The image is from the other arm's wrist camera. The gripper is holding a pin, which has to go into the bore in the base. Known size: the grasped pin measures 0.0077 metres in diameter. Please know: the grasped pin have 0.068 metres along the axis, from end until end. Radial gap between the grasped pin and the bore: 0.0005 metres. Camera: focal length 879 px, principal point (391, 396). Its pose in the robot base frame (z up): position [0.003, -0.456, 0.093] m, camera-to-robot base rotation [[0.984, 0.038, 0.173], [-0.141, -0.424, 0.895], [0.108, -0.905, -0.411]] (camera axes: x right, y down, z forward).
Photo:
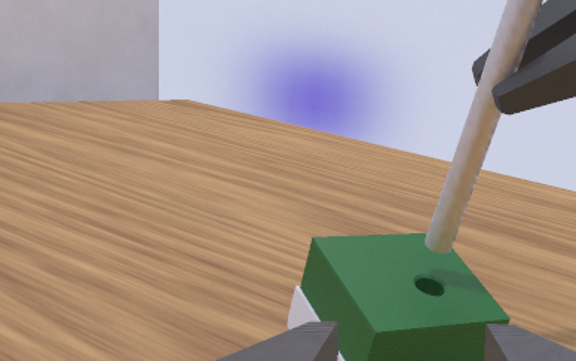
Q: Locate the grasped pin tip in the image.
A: (437, 245)
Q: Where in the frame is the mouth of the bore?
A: (430, 285)
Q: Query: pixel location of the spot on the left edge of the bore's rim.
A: (416, 279)
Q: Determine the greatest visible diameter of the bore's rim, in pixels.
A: 31 px
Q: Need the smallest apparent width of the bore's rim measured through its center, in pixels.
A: 17 px
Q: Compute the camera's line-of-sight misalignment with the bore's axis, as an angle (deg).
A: 58 degrees
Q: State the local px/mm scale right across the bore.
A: 3.6
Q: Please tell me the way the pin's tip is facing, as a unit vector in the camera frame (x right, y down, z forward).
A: [-0.26, 0.72, 0.64]
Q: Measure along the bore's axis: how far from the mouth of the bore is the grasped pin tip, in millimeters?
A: 9.4 mm
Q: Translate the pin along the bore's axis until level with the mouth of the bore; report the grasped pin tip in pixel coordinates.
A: (427, 273)
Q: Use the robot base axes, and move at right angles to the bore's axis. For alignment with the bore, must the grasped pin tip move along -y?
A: yes
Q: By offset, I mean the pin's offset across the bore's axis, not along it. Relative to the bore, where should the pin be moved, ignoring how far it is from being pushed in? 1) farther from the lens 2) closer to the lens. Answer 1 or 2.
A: 2
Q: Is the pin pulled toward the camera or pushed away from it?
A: pushed
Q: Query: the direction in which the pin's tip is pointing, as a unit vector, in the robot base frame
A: [-0.12, 0.30, -0.95]
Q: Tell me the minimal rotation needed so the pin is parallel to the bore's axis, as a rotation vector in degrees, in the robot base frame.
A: [0, 0, 0]
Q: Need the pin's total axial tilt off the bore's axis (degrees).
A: 0 degrees
